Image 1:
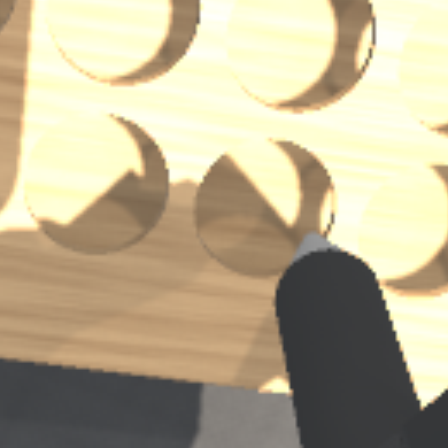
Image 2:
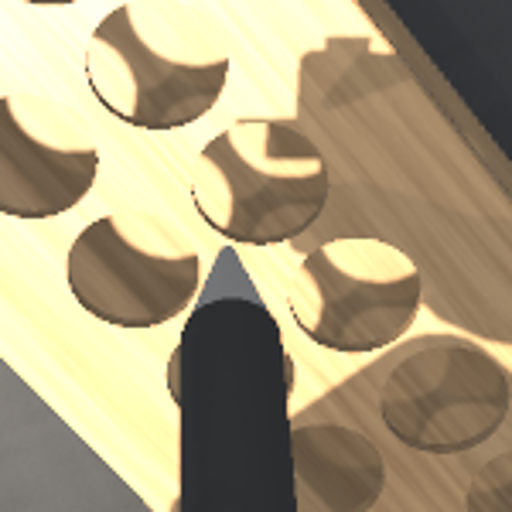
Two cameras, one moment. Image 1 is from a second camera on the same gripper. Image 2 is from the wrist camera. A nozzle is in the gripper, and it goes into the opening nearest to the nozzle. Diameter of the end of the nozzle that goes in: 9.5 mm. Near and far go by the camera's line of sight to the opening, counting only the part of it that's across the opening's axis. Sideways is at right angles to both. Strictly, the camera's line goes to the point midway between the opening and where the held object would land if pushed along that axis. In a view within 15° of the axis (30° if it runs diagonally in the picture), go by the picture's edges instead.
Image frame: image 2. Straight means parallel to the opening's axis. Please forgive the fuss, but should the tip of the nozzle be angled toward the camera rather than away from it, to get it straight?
No
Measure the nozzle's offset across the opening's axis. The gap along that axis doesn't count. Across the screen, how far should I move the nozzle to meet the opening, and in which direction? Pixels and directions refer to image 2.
4 mm to the right
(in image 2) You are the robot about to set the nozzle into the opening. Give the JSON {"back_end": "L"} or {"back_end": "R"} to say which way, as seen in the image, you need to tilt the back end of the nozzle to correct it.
{"back_end": "L"}
